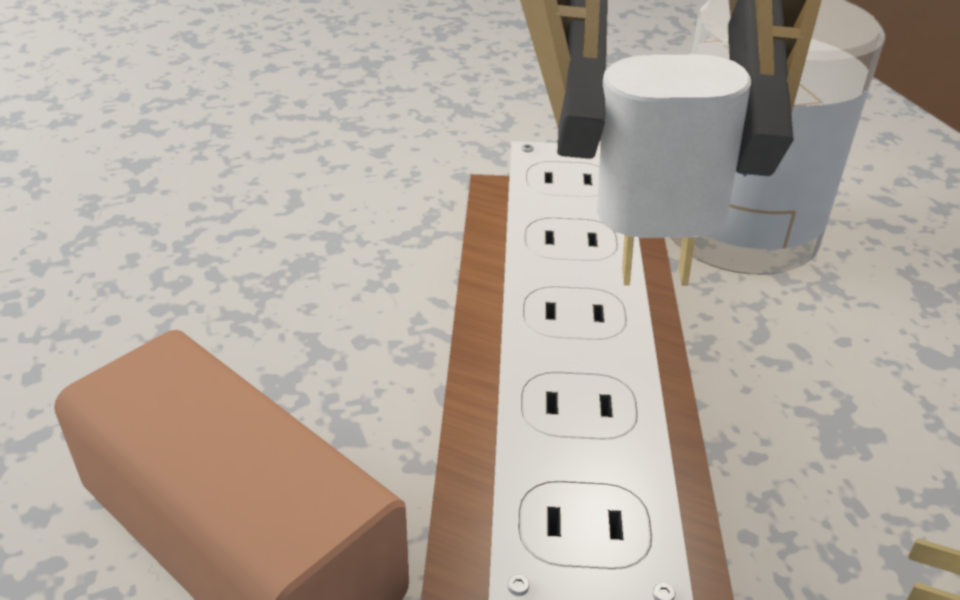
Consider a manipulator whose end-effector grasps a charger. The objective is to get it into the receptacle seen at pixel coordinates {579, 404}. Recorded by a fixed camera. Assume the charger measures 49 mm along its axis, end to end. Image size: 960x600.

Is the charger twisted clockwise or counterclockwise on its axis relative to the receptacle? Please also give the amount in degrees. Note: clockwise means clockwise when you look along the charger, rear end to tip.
0.0°

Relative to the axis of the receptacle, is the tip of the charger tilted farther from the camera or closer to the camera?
farther

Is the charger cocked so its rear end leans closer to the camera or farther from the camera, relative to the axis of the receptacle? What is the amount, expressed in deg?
closer, 2.9°

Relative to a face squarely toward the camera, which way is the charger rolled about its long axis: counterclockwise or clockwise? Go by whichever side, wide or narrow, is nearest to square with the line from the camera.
counterclockwise

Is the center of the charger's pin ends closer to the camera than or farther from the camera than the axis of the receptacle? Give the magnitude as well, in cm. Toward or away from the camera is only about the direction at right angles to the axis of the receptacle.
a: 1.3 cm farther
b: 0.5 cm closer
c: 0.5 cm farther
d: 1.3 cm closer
a

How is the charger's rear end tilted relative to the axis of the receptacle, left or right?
left

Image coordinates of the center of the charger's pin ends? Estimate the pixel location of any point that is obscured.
[654, 278]

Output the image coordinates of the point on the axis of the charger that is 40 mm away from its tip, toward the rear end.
[671, 119]

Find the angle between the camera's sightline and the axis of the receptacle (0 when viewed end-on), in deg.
45.6°

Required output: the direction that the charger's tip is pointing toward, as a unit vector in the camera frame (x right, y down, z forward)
[0.04, 0.76, 0.65]

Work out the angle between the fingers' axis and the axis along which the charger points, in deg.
67.2°

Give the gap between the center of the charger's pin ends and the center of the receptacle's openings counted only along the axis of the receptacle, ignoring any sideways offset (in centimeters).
3.0 cm

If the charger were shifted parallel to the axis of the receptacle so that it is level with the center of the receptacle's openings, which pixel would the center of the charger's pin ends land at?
[637, 376]

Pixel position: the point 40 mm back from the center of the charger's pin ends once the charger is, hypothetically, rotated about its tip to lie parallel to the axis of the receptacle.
[683, 115]

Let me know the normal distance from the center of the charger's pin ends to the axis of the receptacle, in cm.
1.8 cm
